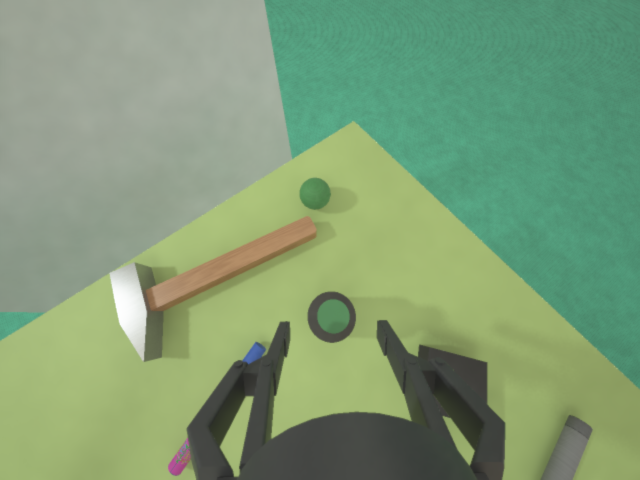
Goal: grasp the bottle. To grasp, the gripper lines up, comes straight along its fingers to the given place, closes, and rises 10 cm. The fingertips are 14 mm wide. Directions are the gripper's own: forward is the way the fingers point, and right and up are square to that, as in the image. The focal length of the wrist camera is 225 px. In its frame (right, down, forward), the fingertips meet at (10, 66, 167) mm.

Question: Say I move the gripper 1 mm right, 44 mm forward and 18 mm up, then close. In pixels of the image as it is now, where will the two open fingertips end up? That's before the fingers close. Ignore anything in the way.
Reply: (296, 284) and (366, 283)

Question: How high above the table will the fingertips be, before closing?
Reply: 98 mm

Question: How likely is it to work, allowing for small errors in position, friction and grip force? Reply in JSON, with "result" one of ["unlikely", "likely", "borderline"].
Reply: {"result": "unlikely"}
